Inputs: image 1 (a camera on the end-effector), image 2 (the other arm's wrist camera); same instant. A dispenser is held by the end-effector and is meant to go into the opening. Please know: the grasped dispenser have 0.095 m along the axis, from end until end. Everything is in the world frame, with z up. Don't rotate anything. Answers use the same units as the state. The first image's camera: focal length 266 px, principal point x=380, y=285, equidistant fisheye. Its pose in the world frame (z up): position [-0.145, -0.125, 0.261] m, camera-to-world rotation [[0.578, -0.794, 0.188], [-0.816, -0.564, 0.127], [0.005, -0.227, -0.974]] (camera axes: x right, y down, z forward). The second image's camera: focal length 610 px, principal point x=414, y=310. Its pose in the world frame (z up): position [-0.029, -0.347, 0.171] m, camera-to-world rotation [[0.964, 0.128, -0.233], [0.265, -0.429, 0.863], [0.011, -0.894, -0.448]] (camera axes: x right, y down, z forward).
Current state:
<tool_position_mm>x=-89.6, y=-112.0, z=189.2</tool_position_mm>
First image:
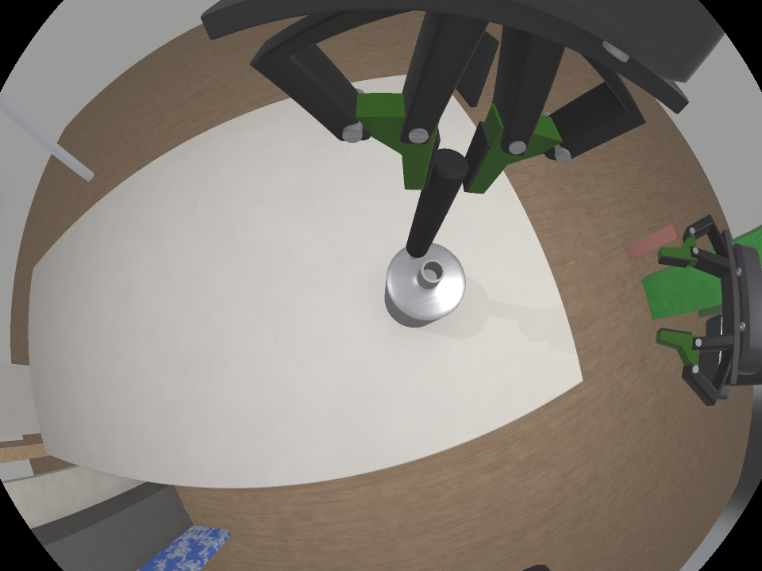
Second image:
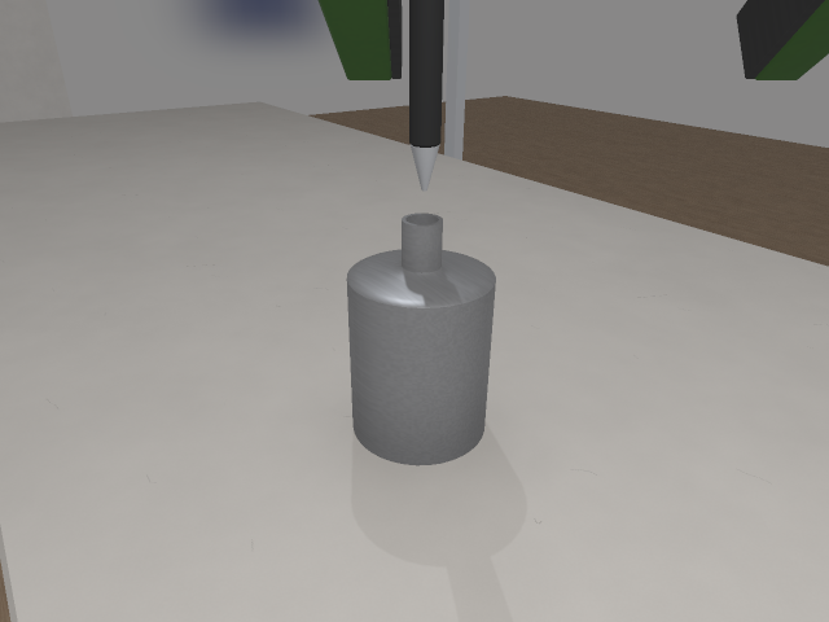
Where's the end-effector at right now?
x=-89.6, y=-112.0, z=189.2
